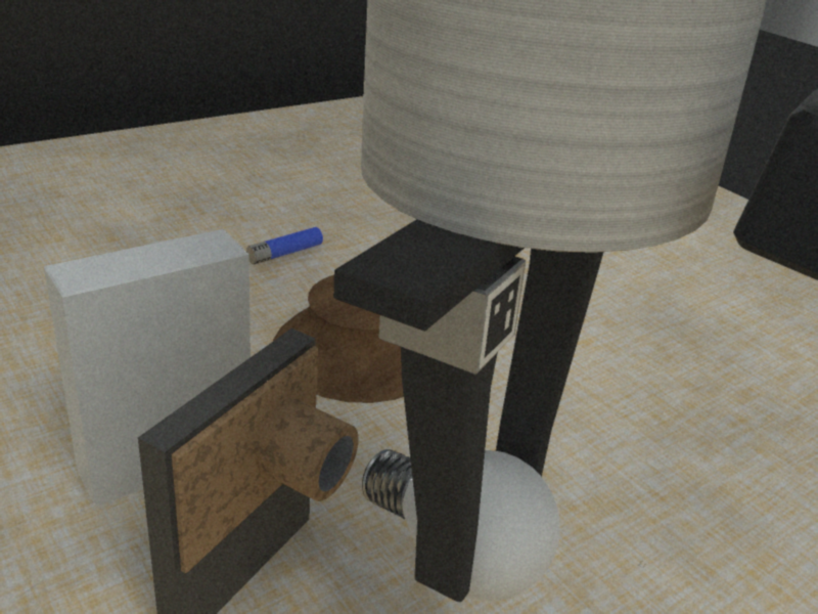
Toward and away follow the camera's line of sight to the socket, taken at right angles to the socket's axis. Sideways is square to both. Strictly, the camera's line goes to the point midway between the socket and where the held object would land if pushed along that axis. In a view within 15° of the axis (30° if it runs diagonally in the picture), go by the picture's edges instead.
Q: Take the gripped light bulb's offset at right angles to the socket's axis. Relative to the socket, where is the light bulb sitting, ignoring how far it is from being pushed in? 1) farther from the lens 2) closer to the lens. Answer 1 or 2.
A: 1
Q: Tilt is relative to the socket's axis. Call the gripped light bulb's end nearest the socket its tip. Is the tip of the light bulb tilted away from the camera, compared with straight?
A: Yes
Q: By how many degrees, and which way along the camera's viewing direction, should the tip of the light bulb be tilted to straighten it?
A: 18.1° toward the camera
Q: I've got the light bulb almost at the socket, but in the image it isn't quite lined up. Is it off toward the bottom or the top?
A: top
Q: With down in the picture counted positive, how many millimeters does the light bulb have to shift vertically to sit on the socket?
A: 3 mm
